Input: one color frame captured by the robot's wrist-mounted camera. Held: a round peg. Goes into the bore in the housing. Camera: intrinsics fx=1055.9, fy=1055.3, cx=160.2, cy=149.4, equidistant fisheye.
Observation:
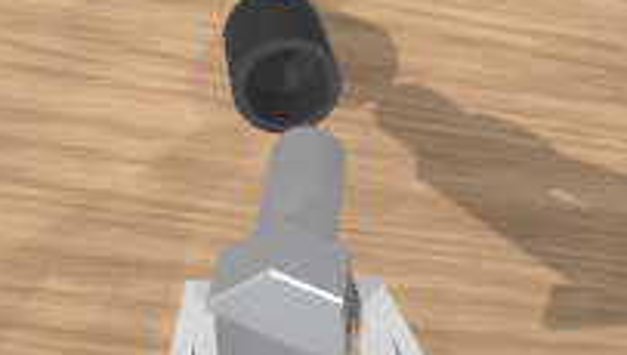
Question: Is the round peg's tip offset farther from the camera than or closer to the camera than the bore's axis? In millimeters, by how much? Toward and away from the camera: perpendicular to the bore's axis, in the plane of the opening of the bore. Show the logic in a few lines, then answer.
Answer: Tip at [309, 153], bore at [287, 87]
Gap along the axis ≈ 14.6 mm
Pushed straight in, it lands at [299, 115]
Its miss has a component of 30.6 px farther from the camera
Scale that way ≈ 4.17 px/mm
Offset = 30.6 / 4.17 = 7.3 mm
Answer: 7.3 mm farther
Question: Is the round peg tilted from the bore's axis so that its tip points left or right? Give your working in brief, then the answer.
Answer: Tip at [309, 153]
50 mm back along its center line: [280, 321]
If it were straight, that would be at [352, 321]
The difference has a component of 70.7 px left
At about 6.31 px/mm, that's 70.7 / 6.31 = 11.2 mm
Its tail end leans asin(11.2 / 50) = 13° that way, so its tip points right
Answer: Right
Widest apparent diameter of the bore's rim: 87 px
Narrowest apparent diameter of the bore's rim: 75 px
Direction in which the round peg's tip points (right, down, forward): [0.21, -0.53, 0.82]
